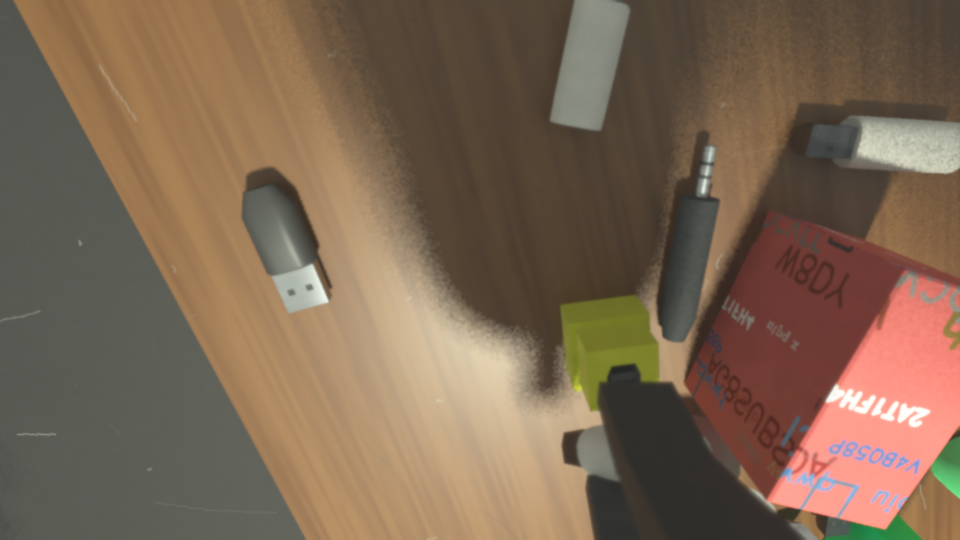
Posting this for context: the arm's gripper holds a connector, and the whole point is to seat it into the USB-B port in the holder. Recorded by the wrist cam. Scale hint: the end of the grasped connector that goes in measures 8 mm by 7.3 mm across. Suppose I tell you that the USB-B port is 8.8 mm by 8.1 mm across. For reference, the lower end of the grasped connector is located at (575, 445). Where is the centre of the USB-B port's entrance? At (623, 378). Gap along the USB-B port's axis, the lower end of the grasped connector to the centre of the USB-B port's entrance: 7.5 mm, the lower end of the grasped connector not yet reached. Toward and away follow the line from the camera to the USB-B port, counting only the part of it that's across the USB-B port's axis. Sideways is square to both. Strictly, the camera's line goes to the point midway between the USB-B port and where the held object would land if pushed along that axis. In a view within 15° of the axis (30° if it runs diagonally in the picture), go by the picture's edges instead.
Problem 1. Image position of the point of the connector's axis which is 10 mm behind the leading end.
(596, 448)
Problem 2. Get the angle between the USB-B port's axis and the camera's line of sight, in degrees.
35
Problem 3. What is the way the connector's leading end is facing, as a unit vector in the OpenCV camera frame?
[-0.34, 0.23, 0.91]
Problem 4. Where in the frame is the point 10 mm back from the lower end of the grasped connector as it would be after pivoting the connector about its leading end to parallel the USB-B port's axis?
(583, 473)
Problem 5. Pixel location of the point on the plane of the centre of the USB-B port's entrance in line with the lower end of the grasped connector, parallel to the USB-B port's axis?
(569, 427)
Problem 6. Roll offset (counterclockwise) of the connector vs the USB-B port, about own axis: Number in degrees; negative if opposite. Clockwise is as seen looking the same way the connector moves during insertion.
-6
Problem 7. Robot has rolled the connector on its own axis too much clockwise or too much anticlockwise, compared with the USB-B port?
clockwise
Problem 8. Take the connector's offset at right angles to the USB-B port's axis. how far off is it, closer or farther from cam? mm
farther, 8.5 mm
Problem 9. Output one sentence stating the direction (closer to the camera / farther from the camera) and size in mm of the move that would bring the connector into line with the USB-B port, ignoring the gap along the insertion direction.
Move it 8.5 mm closer to the camera.
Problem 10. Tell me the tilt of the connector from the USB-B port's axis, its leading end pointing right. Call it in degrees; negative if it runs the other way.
-30
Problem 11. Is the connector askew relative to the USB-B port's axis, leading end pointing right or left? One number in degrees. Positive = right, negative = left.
-30
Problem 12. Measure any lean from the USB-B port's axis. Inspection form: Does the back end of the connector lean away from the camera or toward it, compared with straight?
The back end leans 25° toward the camera.
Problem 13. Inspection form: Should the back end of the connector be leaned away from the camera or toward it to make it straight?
The back end should be leaned 25° away from the camera.
